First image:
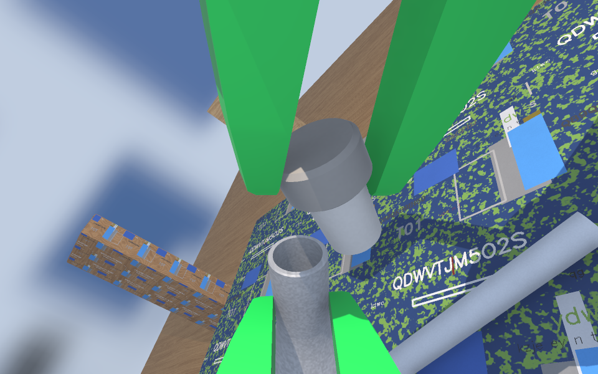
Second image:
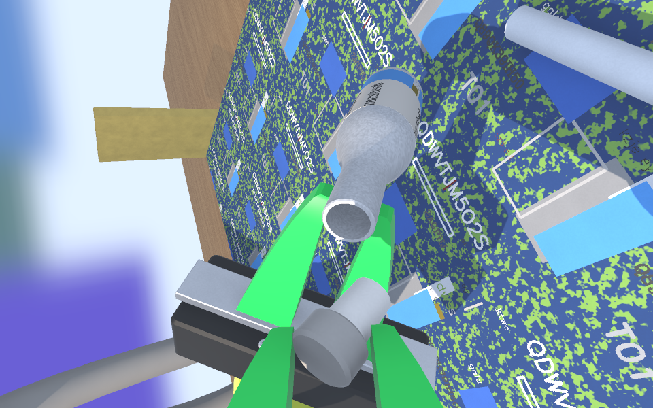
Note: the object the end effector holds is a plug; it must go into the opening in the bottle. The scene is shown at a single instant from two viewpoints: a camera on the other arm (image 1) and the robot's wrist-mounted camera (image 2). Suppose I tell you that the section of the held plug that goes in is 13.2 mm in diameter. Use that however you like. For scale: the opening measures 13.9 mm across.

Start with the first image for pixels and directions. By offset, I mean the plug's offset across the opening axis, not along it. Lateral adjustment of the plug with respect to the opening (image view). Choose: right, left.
Left
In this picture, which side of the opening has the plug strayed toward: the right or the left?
It has strayed toward the right.
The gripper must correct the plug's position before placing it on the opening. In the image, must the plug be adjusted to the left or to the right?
To the left
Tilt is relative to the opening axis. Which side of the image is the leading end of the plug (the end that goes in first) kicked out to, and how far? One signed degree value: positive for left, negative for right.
-20°
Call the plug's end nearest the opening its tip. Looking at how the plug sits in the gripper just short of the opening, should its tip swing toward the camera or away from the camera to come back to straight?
Its tip should swing 7° toward the camera.
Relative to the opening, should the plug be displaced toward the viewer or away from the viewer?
Away from the viewer
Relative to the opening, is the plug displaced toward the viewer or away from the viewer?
Toward the viewer
